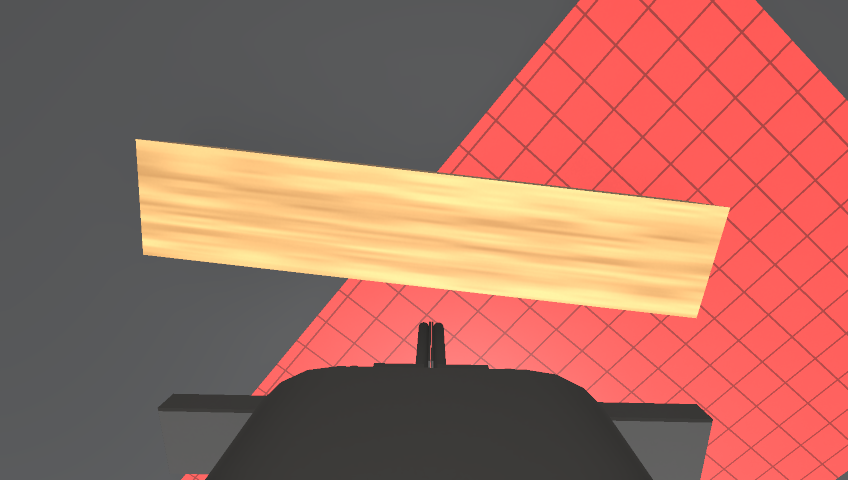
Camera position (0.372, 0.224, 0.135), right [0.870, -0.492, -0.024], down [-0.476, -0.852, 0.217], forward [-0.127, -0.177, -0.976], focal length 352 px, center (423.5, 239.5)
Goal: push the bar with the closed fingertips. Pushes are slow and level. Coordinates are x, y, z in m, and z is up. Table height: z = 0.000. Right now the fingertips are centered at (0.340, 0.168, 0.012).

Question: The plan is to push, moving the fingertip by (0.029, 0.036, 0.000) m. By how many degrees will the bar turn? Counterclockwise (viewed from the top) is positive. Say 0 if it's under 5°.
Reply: 16
